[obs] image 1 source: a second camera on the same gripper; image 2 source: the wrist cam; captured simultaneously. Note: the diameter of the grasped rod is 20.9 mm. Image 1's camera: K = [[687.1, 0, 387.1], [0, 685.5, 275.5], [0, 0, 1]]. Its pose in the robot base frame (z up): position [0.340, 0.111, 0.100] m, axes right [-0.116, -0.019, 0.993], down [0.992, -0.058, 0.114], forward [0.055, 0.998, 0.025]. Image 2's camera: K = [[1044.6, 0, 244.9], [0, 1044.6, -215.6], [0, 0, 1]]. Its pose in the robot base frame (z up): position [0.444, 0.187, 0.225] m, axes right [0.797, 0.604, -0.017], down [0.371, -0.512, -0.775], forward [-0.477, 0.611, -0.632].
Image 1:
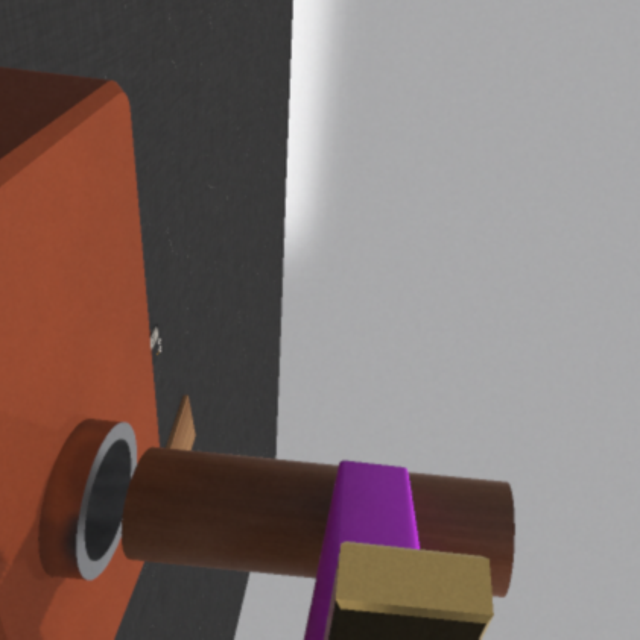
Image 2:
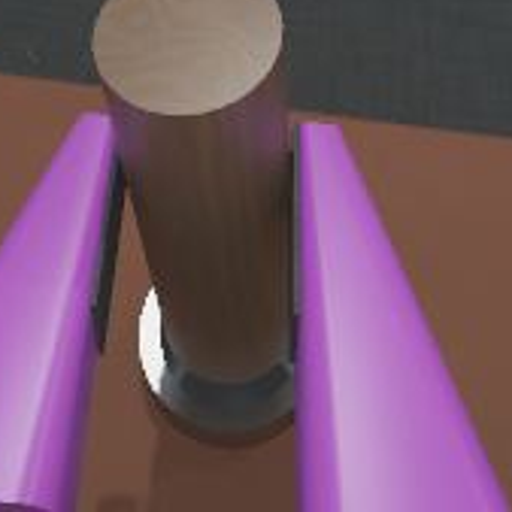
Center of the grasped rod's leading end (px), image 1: (143, 502)
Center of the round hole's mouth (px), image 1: (109, 498)
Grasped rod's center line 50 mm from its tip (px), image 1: (400, 527)
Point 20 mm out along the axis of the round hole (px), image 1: (213, 509)
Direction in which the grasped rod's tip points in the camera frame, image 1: [-1.00, -0.09, 0.02]
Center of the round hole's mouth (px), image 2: (232, 329)
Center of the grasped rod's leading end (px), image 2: (230, 310)
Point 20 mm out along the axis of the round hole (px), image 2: (228, 267)
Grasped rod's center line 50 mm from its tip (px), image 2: (203, 130)
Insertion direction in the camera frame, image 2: [0.02, 0.77, 0.63]
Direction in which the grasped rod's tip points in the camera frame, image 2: [0.06, 0.76, 0.64]
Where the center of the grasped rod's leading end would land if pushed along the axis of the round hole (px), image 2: (232, 329)
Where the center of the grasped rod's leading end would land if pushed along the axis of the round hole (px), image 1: (109, 498)
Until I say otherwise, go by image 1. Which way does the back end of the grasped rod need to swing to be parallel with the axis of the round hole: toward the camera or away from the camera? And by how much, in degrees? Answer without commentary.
Away, 3°
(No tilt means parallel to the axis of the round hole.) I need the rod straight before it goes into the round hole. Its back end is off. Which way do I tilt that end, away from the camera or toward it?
Away from the camera.
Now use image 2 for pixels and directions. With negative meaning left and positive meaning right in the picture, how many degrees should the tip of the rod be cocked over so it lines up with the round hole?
-2°
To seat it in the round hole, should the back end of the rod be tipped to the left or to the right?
right
